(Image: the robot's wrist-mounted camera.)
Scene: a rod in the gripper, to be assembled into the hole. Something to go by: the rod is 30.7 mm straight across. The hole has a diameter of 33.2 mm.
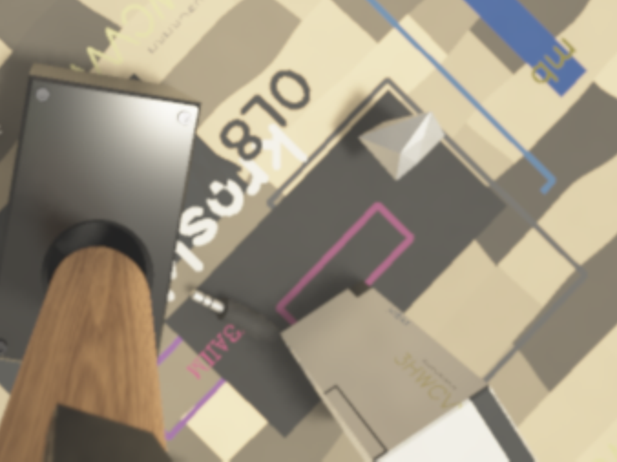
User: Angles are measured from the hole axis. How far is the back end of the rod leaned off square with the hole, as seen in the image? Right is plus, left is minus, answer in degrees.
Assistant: -7°
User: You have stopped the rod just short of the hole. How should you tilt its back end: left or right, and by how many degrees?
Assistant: Right, 7°
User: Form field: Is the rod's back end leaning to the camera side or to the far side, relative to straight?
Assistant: The back end leans 8° to the camera side.
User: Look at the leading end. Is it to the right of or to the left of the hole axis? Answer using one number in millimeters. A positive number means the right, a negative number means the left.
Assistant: -1
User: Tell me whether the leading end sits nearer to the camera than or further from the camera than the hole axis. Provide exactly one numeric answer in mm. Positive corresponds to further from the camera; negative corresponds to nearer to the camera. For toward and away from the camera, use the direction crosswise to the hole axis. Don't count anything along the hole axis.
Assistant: 1
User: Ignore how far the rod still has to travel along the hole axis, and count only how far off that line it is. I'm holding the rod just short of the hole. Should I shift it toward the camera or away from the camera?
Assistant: I should shift it toward the camera.
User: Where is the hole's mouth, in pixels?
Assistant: (97, 275)
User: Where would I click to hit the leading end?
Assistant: (99, 296)
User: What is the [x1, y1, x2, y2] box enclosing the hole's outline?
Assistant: [47, 225, 147, 325]
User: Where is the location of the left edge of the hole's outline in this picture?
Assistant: (47, 284)
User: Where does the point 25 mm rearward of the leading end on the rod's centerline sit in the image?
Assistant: (94, 338)
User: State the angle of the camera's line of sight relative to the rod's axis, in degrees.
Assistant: 23
